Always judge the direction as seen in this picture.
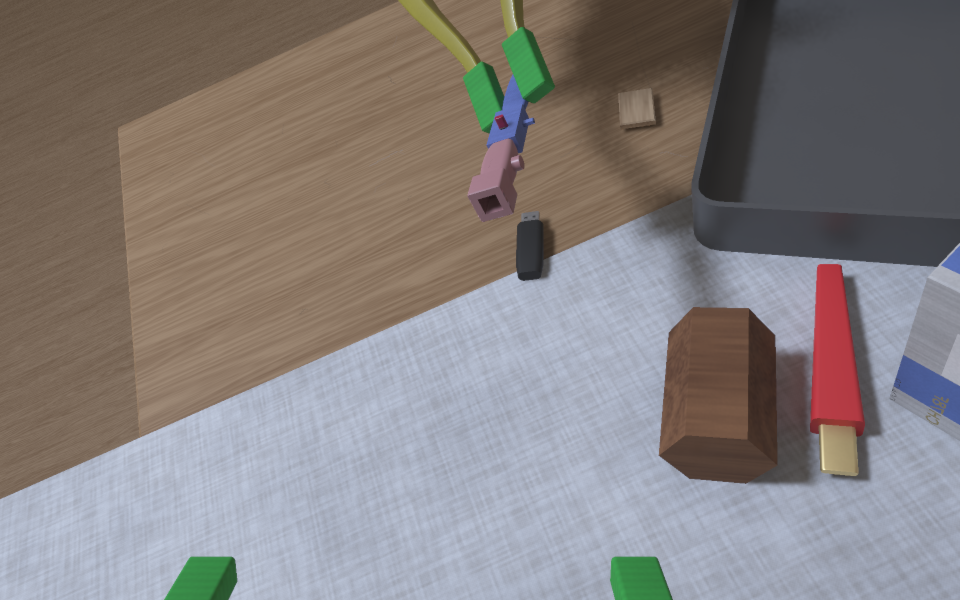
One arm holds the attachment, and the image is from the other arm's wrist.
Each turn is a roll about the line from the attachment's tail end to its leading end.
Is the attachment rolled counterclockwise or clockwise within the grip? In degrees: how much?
Clockwise, 19°
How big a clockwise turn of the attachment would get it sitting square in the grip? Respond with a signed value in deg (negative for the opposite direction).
-19
